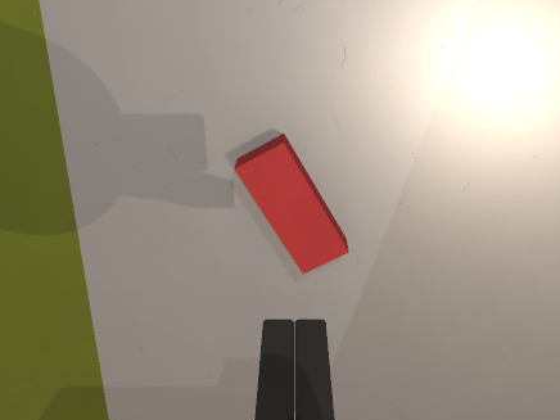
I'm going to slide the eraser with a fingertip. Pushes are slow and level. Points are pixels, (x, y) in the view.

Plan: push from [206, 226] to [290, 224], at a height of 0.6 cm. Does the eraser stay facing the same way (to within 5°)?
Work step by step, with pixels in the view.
In the view, it goes mostly right.
The center of mass is at [293, 206].
The push's line passes below the center of mass.
Pushing right, below the center of mass, turns it counterclockwise.
Answer: No
